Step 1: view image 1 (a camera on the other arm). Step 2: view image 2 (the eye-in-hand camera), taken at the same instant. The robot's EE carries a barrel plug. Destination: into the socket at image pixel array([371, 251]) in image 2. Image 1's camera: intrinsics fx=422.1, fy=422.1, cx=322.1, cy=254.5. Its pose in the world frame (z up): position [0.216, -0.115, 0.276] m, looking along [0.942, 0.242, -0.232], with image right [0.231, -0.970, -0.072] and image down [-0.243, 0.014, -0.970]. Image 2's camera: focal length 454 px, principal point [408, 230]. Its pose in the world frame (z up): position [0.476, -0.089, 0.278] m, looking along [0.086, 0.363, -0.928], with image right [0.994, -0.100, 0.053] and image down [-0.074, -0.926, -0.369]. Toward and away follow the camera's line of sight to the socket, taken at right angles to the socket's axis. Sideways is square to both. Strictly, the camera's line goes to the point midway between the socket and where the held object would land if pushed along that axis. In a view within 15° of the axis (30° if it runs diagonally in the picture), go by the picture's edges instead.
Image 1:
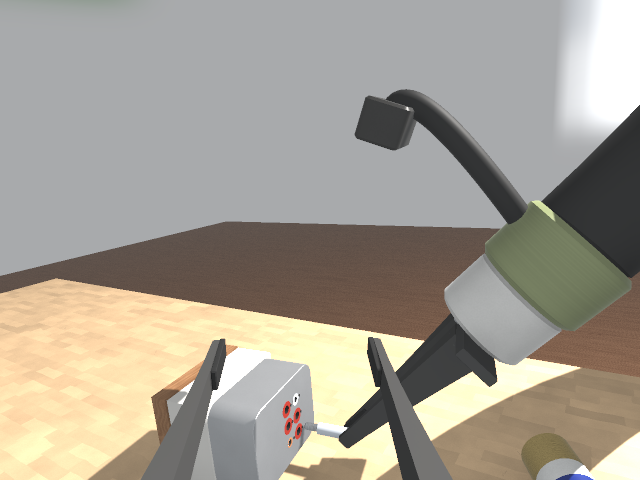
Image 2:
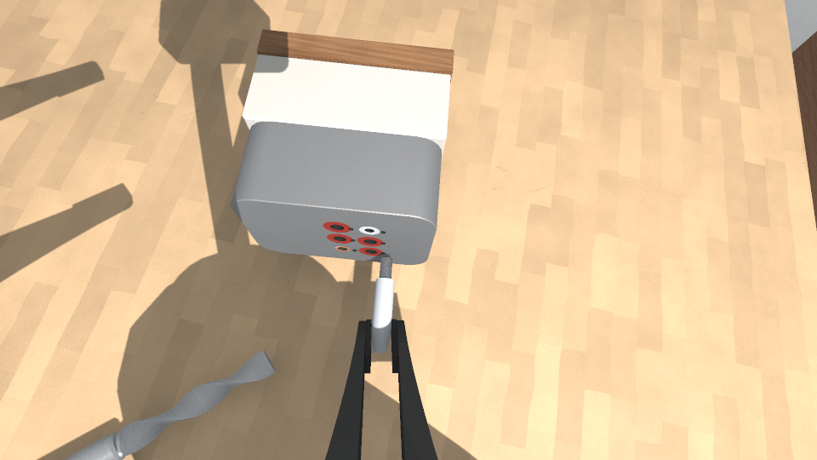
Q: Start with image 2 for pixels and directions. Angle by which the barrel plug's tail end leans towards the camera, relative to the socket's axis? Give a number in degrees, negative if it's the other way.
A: 0

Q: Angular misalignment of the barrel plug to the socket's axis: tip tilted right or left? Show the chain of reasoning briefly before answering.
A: Tip at [386, 257]
30 mm back along its center line: [381, 322]
If it were straight, that would be at [379, 322]
The difference has a component of 2.2 px right
At about 2.28 px/mm, that's 2.2 / 2.28 = 1.0 mm
Its tail end leans asin(1.0 / 30) = 2° that way, so its tip points left
Answer: Left

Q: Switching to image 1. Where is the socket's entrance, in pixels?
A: [298, 431]

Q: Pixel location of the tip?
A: [305, 425]

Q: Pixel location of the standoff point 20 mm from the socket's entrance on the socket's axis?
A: [323, 436]

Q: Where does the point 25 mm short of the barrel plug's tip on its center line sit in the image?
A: [336, 431]

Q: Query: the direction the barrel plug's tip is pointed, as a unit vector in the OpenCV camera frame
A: [-0.92, -0.02, 0.38]

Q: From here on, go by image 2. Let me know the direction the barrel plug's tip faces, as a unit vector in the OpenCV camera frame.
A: [0.05, -0.93, 0.37]

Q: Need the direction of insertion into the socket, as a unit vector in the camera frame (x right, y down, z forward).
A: [0.09, -0.92, 0.37]

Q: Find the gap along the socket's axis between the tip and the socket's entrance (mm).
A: 2.0 mm

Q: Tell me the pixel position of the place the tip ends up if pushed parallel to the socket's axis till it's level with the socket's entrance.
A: [387, 253]

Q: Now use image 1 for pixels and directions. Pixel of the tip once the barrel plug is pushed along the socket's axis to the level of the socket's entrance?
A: [303, 425]

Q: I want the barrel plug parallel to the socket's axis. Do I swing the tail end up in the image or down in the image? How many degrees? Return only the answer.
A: Down, 1°
